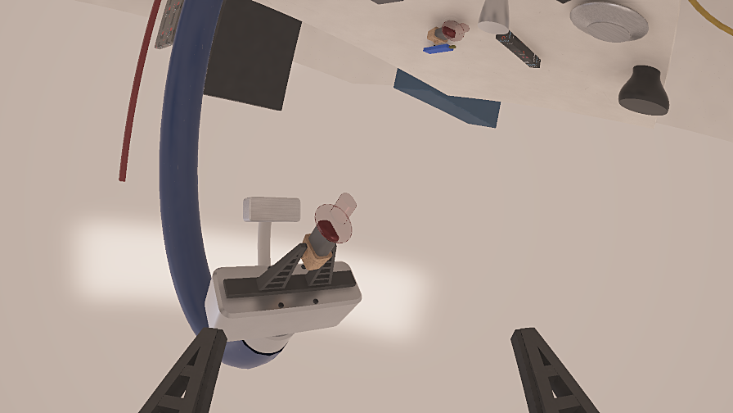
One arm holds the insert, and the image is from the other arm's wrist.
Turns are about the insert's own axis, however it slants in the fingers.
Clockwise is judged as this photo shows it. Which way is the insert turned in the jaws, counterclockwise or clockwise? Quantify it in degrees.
counterclockwise, 8°
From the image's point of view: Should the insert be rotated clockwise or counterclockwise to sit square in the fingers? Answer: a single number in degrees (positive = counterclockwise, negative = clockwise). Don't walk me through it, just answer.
-8
